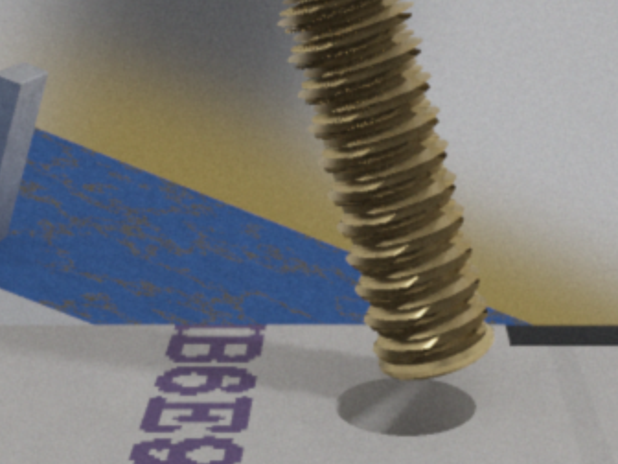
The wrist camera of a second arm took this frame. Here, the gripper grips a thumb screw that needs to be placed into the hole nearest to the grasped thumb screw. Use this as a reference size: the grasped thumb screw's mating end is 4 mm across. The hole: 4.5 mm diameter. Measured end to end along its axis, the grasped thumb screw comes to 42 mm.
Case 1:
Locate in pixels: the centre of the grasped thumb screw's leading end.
(437, 356)

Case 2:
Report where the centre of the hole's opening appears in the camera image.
(405, 405)

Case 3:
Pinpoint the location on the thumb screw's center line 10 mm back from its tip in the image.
(353, 44)

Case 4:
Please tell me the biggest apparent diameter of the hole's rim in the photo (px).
140 px

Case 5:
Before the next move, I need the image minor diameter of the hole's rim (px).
58 px

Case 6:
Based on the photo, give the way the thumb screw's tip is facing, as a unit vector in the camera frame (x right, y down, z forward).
[0.27, 0.85, 0.45]

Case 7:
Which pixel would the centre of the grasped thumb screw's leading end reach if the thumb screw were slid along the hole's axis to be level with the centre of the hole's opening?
(436, 389)

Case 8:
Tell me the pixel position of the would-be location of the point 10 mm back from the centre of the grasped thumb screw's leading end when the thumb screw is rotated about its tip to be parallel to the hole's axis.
(446, 32)

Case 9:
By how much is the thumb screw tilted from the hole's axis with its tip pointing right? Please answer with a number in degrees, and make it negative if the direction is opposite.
15.6

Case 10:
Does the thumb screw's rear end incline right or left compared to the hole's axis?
Left

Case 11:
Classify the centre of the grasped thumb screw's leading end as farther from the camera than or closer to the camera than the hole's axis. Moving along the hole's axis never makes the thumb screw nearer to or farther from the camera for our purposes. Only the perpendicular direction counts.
Farther

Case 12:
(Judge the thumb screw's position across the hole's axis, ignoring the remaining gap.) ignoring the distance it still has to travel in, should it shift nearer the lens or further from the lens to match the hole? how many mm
nearer the lens, 1.3 mm
